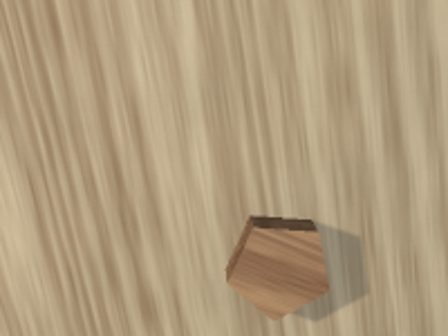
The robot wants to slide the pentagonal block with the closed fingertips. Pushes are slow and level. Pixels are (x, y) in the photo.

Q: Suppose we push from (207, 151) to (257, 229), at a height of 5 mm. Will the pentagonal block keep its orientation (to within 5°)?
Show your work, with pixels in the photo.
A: In the photo, it goes mostly down.
The center of mass is at (278, 264).
The push's line passes through the center of mass.
Pushing down, through the center of mass, slides it with almost no turn.
Answer: Yes.
